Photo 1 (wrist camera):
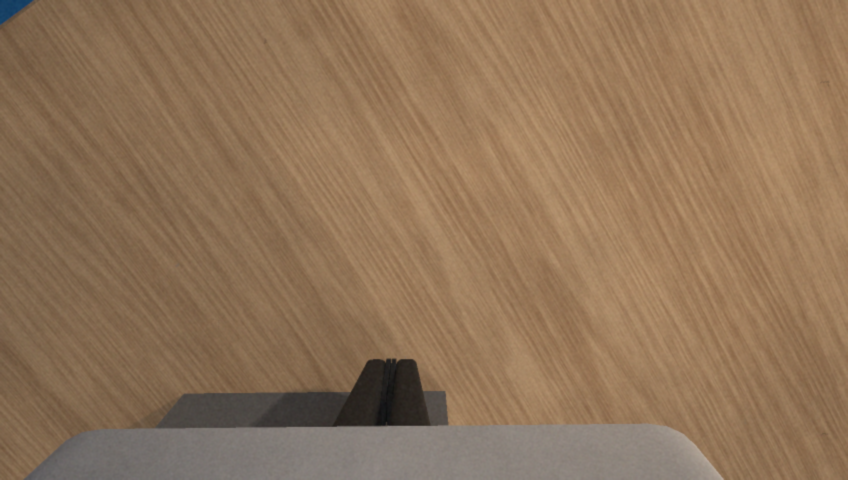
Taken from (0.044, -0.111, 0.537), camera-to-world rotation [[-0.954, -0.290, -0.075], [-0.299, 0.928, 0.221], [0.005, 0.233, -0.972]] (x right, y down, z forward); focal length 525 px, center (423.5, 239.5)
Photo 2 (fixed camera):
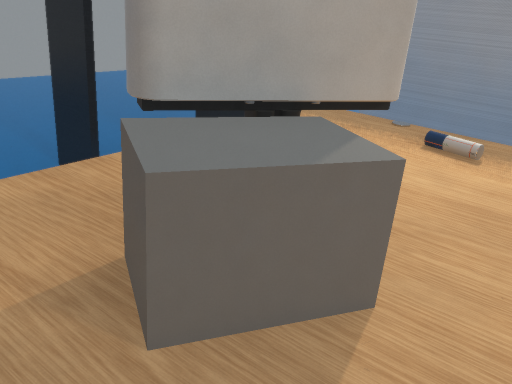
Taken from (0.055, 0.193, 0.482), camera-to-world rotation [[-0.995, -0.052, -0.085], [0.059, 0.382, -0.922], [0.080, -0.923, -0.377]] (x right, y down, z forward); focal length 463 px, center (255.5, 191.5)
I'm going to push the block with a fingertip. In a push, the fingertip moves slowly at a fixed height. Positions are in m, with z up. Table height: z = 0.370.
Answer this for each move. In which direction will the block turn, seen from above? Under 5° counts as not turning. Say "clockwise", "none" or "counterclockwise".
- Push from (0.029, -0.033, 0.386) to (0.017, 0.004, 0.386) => clockwise
